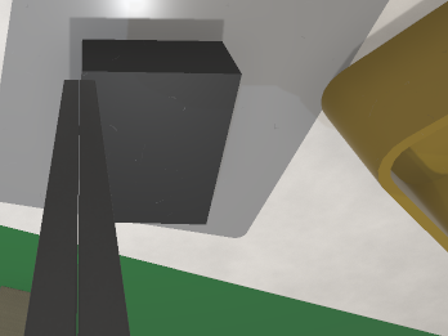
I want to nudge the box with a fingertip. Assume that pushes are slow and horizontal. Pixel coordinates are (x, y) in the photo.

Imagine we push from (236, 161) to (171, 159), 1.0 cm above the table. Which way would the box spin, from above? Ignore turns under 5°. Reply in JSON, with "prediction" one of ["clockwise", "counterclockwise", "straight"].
{"prediction": "clockwise"}
